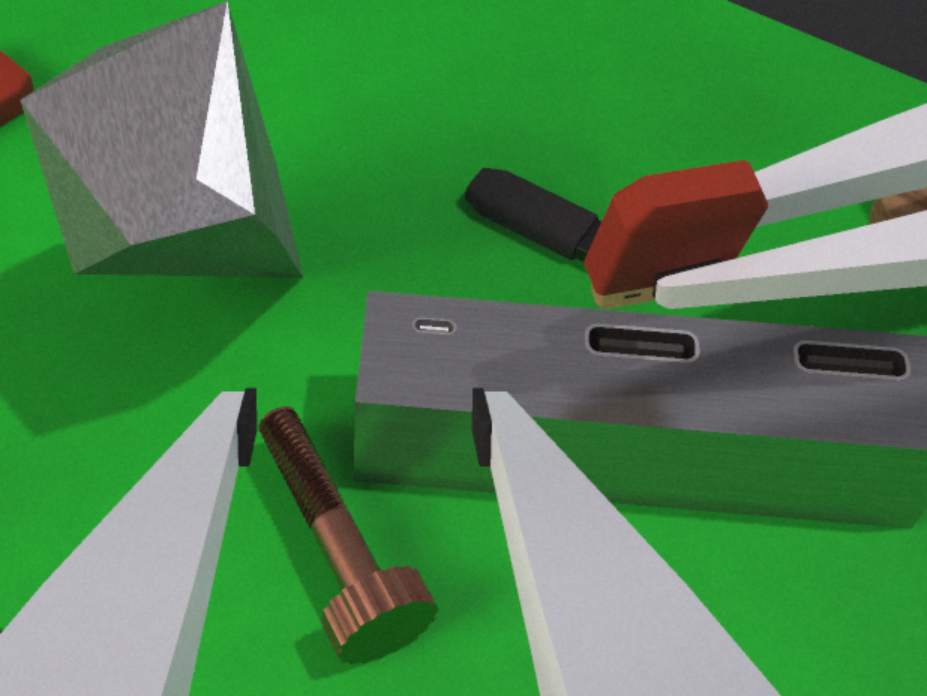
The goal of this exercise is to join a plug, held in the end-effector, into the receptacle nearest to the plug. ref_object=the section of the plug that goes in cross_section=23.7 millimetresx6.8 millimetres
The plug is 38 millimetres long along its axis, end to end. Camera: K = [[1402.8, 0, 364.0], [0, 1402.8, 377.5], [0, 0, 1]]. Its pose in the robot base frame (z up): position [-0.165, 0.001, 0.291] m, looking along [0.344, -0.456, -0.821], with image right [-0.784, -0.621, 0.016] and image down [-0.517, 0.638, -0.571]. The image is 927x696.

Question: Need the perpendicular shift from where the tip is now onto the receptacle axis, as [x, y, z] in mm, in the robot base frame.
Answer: [-1.5, -4.2, 0.0]
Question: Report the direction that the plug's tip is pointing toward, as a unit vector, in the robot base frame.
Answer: [0.14, -0.04, -0.99]
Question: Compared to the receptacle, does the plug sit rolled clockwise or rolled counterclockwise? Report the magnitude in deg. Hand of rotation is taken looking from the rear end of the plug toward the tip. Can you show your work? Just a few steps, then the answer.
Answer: Across its tip, its midline runs from [593, 297] to [695, 279]
Matched to the receptacle, that would run from [590, 280] to [699, 295]
So it's rolled about 20° counterclockwise
=> Counterclockwise, 20°
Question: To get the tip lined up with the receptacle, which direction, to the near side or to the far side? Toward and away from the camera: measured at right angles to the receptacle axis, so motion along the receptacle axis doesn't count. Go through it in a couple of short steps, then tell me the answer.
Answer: Tip at [644, 288], receptacle at [642, 342]
Gap along the axis ≈ 22.9 mm
Pushed straight in, it lands at [626, 351]
Its miss has a component of 12.1 px to the near side
Scale that way ≈ 3.49 px/mm
Offset = 12.1 / 3.49 = 3.5 mm
=> Far side
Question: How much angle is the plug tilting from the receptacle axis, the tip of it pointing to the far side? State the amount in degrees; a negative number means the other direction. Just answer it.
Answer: 5
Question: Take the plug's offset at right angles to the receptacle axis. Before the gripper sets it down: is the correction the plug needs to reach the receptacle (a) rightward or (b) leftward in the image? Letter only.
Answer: a
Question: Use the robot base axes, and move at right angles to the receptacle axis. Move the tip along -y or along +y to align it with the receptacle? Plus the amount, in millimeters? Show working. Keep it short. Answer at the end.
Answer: Move right ≈ 2.8 mm, along [-0.94, -0.33, 0.00]
Move to the far side ≈ 3.5 mm, along [0.33, -0.94, 0.00]
y: 2.8 × -0.33 + 3.5 × -0.94 = -4.2 mm
=> -y, 4.2 mm
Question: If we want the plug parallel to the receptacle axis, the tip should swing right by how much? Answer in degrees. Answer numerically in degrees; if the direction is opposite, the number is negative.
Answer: 7
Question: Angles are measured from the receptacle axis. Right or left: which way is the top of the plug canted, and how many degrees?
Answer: Right, 7 degrees
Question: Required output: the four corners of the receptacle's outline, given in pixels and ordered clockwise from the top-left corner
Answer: [589, 326], [694, 334], [695, 359], [589, 351]
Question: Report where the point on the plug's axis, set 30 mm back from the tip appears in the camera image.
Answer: [687, 207]
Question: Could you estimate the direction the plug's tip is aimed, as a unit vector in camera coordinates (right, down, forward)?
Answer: [-0.10, 0.47, 0.88]
